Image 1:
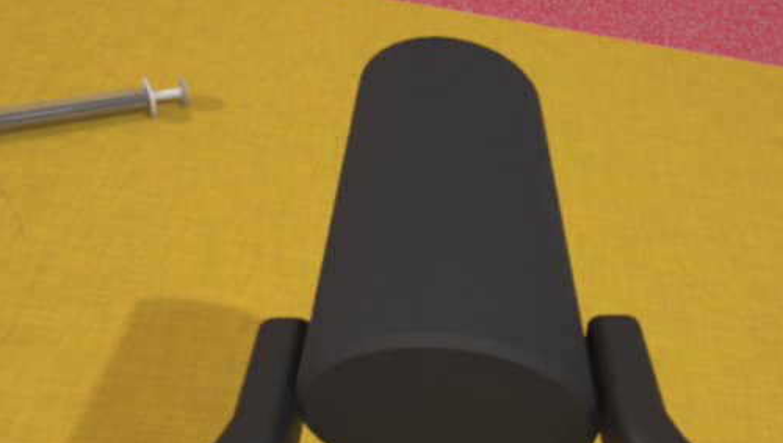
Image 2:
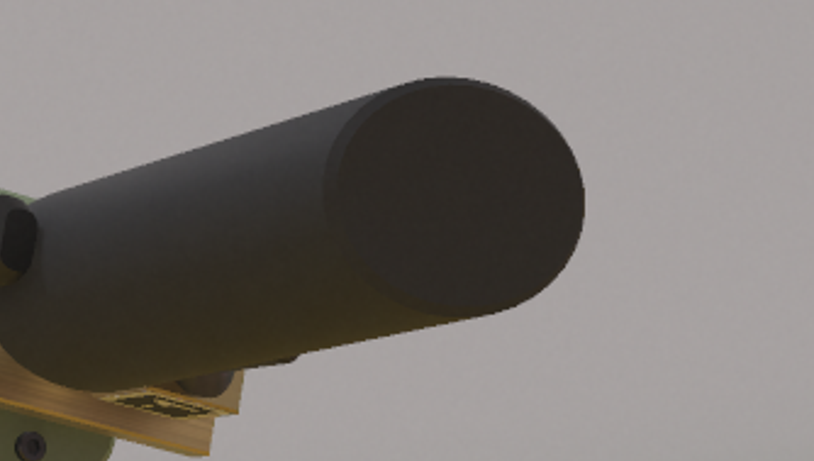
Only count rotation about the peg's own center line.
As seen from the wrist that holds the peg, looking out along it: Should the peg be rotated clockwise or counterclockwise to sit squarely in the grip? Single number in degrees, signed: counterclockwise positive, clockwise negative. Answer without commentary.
17.2
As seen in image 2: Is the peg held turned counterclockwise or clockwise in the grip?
Counterclockwise
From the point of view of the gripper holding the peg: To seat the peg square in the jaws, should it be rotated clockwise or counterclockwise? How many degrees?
Counterclockwise, 17.2 deg
